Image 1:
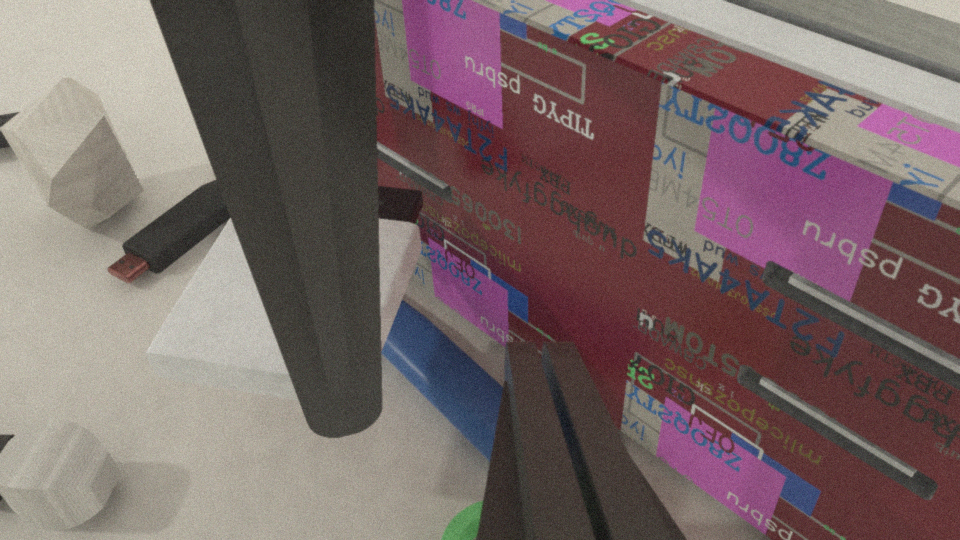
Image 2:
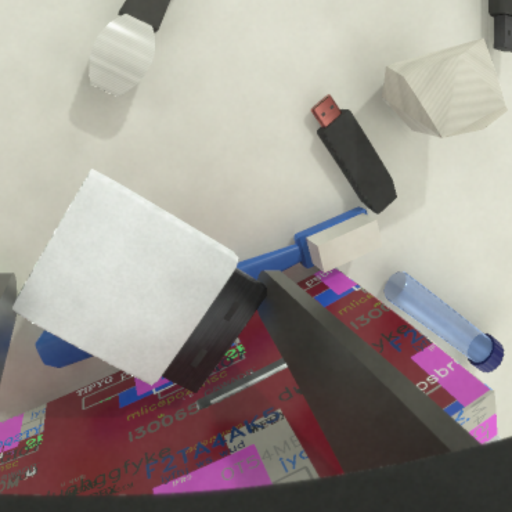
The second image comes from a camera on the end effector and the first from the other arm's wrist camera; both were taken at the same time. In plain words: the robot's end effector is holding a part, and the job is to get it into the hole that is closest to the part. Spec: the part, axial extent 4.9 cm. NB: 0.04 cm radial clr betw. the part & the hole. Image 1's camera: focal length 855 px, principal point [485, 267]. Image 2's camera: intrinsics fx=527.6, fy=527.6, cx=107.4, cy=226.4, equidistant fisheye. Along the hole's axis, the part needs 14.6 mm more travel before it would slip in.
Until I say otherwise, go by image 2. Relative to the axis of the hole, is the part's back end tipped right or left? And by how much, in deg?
Left, 32°
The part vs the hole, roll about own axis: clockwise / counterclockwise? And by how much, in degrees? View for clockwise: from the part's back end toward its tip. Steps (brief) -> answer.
Across its tip, its midline runs from [194, 390] to [268, 287]
Matched to the hole, that would run from [195, 391] to [267, 287]
So it's rolled about 1° clockwise
Final answer: Clockwise, 1°
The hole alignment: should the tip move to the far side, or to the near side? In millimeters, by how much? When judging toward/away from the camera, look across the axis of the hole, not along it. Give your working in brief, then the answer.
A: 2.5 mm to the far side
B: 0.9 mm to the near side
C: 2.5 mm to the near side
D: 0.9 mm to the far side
Image 2: tip at [231, 341], hole at [253, 378]
Image 1: tip at [348, 189], hole at [400, 163]
Let g be the gap along the axis, d the offset away from image 2's camera, and s the offset to the right in image 2
s ≈ -1.2 mm
In image 2 it looks 10.6 mm out along the axis: 0.82 g + 0.58 d = 10.6
In image 1 it looks -0.9 mm across the axis (down is positive): 0.71 d - 0.7 s = -0.9
Solving: g = 14.7 mm, d = -2.5 mm
Final answer: A
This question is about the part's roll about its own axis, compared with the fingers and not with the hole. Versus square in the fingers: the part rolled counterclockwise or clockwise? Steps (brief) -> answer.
Across its tip, its midline runs from [194, 390] to [268, 287]
Square in the fingers, that would run from [195, 392] to [267, 286]
So it's rolled about 3° clockwise
Final answer: Clockwise
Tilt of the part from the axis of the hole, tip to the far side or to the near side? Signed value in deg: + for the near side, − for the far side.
1
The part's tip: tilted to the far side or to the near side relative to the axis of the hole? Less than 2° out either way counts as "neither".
neither
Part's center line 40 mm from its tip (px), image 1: [272, 337]
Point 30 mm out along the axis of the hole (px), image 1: [285, 230]
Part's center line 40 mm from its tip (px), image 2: [86, 261]
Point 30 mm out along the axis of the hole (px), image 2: [209, 283]
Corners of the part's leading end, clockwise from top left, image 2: [265, 284], [270, 290], [196, 394], [193, 386]
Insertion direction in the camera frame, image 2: [0.45, 0.86, 0.23]
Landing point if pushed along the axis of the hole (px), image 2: [251, 385]
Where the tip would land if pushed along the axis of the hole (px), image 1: [403, 157]
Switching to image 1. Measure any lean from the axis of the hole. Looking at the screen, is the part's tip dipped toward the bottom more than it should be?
No
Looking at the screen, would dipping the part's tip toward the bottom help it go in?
Yes
